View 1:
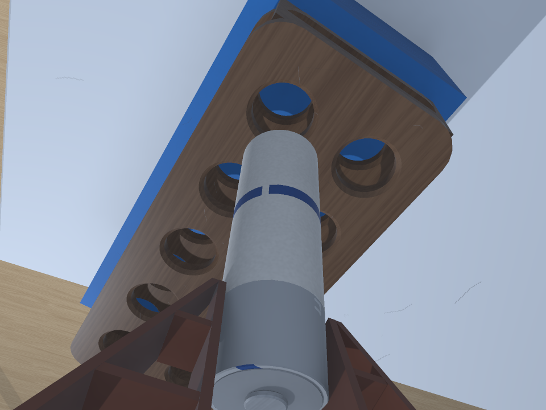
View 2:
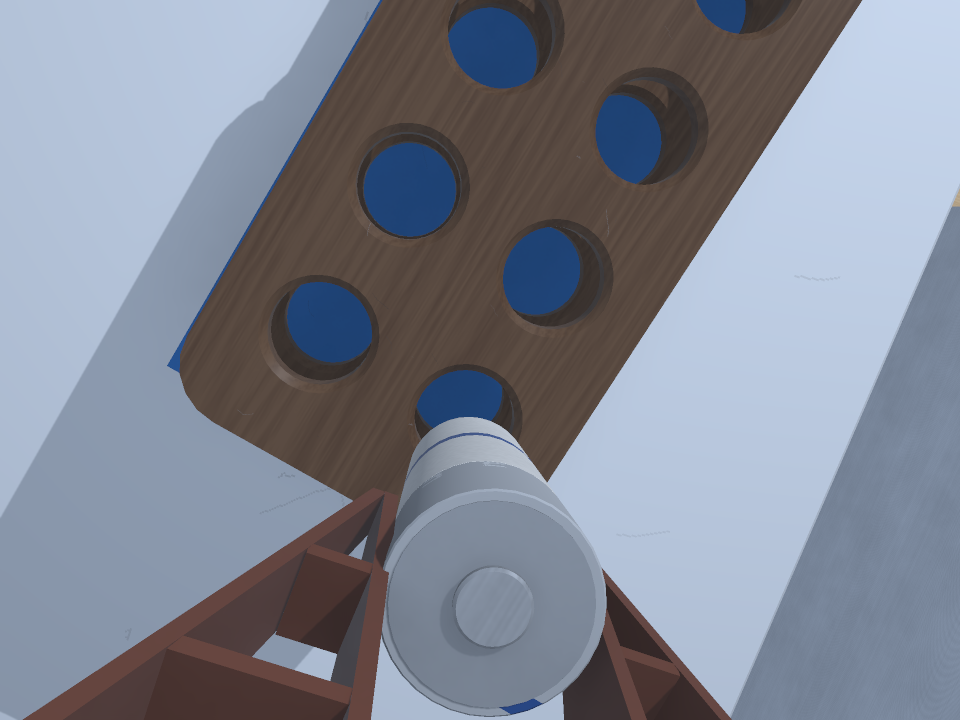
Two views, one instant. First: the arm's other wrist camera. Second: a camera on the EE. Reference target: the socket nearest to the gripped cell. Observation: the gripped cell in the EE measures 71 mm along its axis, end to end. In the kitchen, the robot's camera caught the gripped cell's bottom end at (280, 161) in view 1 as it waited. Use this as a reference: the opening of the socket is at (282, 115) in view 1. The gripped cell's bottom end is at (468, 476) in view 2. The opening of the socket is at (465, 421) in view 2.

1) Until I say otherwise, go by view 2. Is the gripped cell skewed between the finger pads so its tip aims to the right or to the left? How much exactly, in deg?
Right, 5°
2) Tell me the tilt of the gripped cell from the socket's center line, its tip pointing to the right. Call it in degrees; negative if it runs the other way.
2
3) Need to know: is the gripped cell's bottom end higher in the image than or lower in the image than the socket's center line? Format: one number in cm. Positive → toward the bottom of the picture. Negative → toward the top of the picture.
0.05
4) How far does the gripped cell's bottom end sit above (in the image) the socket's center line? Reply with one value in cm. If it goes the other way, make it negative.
-0.05
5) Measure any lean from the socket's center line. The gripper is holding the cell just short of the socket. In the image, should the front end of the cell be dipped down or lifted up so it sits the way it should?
up
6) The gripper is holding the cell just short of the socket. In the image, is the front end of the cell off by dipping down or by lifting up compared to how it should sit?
down
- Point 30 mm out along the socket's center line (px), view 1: (276, 151)
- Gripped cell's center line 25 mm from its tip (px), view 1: (276, 220)
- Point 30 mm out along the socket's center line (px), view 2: (474, 461)
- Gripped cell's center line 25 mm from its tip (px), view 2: (473, 505)
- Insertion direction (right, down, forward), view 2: [-0.07, -0.17, 0.98]
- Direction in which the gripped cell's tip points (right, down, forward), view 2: [-0.05, -0.03, 1.00]
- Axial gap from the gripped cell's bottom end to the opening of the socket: 3.73 cm
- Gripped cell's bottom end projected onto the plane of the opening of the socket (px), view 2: (457, 423)
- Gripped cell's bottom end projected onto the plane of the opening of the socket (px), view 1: (286, 113)
